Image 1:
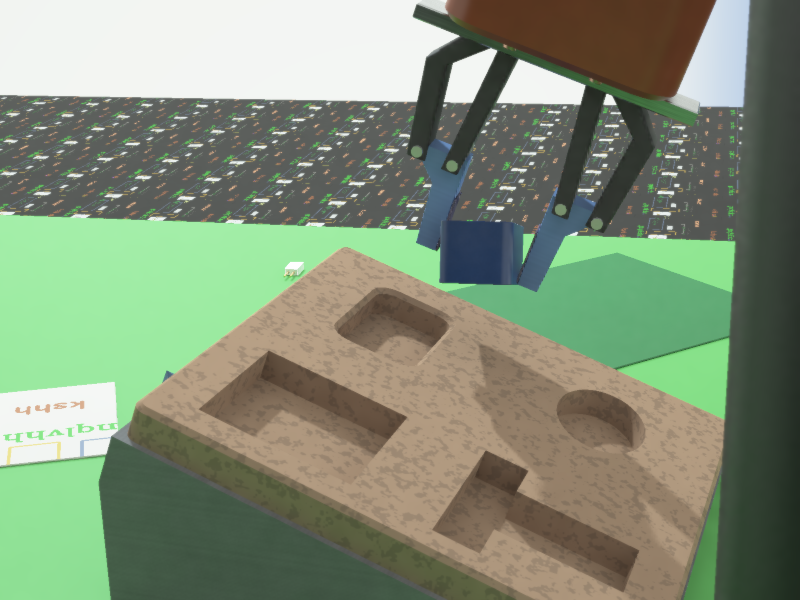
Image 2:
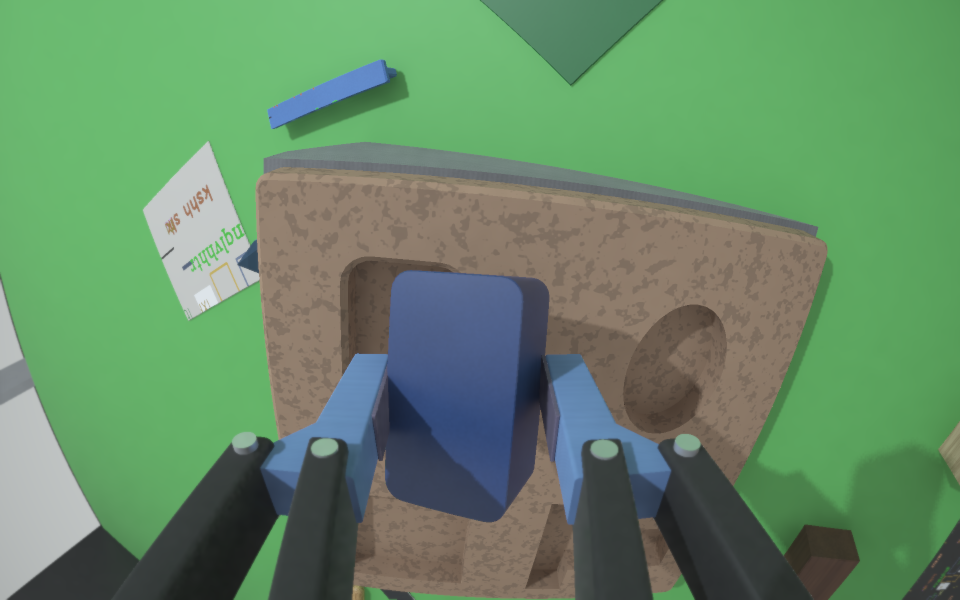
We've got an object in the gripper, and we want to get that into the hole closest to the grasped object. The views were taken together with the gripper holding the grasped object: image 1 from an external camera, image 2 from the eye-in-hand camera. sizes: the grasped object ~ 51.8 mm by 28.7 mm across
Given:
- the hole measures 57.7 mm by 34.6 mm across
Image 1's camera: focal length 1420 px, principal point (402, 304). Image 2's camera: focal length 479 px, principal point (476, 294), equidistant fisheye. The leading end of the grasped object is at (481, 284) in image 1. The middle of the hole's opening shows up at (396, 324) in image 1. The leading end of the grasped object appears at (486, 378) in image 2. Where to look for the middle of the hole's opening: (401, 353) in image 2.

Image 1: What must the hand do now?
Tilt the object's rear end 19 degrees right and 23 degrees closer to the camera, pivoting on its leading end. Turn it 6 degrees clockwise, as seen from its rear end. Shift the object 26.5 mm left and 6.6 mm closer to the camera. Then guide it straight in.
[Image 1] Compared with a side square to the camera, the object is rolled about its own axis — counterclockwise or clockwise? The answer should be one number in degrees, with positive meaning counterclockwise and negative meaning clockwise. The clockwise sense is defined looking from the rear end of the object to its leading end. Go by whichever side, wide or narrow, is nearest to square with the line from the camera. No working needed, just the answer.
-7
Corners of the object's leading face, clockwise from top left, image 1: (437, 283), (455, 283), (523, 285), (511, 285)
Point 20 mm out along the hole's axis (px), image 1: (412, 282)
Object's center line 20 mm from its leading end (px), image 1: (483, 234)
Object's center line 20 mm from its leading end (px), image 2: (455, 396)
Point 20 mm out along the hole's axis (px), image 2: (391, 389)
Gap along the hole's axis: 27.4 mm
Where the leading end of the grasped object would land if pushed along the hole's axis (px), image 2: (485, 329)
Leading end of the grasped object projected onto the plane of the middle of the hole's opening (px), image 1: (459, 341)
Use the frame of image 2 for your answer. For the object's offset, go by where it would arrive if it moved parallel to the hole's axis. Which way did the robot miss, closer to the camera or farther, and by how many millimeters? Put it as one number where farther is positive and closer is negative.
-12.3 mm
